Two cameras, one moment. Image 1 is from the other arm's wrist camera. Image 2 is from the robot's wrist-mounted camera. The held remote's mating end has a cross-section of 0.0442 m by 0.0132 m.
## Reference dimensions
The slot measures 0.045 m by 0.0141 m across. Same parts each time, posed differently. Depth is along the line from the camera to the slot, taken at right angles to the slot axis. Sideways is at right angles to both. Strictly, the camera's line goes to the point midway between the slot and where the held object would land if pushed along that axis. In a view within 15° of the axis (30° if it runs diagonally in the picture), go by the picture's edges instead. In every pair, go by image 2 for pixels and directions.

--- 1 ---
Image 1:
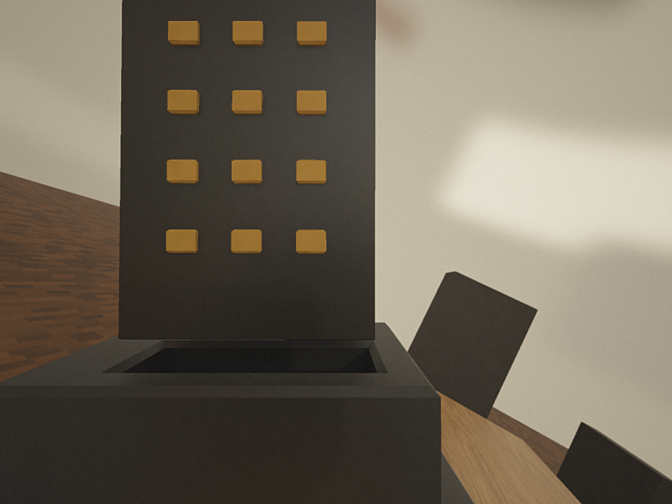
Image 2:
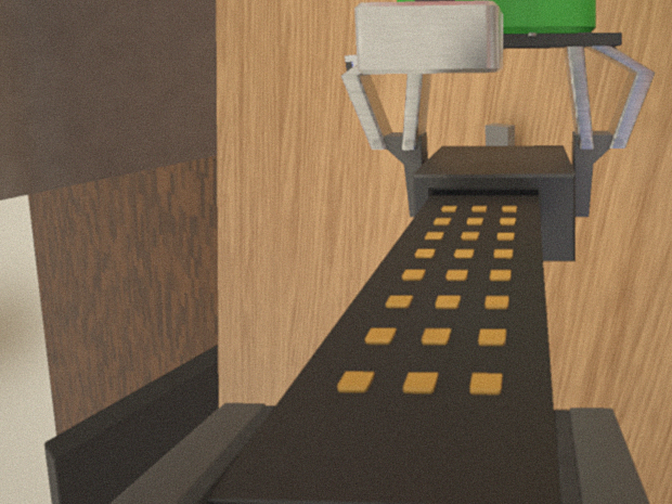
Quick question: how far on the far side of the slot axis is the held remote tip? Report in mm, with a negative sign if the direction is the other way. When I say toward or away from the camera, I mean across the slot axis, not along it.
0.1
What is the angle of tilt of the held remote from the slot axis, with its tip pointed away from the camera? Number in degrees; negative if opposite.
0
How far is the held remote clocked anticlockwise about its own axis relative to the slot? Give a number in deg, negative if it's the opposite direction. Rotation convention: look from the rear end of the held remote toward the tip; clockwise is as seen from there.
0
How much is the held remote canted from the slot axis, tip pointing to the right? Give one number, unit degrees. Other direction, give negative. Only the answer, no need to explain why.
0
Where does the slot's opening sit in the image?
(485, 206)
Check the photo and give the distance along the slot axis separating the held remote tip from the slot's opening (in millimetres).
4.8 mm

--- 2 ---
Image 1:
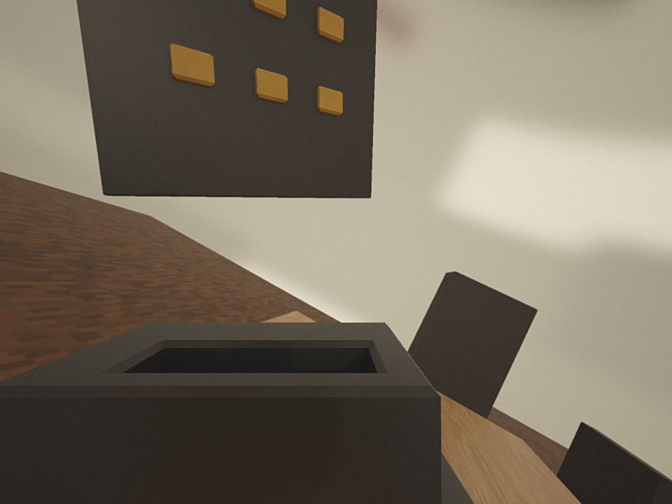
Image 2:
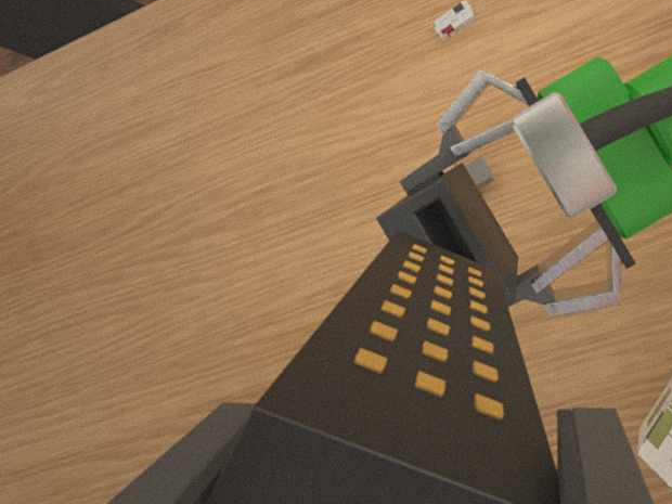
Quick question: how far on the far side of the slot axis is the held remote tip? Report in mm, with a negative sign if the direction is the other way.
-2.9
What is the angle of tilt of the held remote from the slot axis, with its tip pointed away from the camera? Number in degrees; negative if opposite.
9
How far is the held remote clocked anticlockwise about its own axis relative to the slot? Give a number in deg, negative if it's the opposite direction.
35
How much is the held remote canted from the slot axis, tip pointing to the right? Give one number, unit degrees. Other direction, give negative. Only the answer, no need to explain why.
-5
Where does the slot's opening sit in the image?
(450, 247)
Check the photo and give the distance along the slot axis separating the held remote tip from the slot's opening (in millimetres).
30.1 mm

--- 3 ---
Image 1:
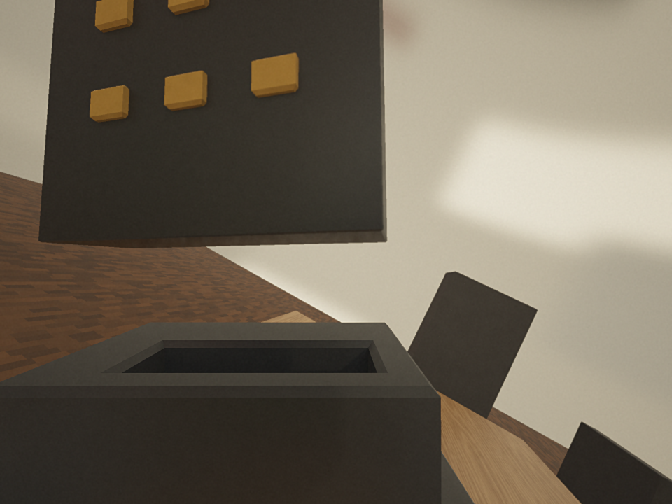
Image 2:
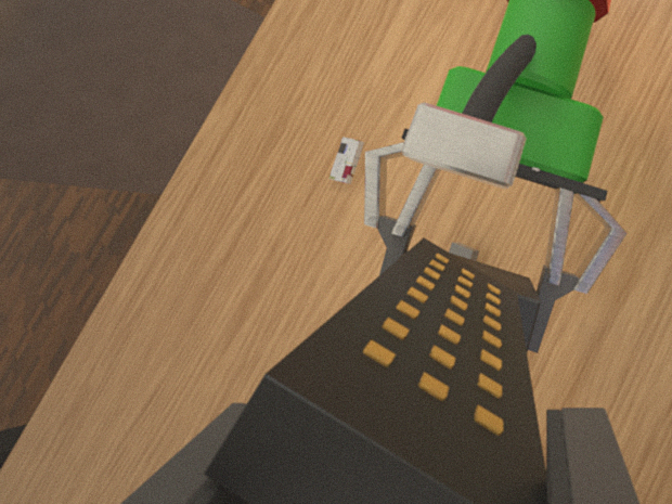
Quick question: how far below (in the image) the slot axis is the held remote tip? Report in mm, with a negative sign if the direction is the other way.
-15.7
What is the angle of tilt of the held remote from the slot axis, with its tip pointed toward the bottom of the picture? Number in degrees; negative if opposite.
-3
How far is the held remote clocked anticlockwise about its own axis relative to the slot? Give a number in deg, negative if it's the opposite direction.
-13
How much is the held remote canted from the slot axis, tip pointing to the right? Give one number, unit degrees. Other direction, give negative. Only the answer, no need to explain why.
1
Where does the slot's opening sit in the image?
(452, 308)
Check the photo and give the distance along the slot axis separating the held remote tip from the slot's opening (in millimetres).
21.4 mm
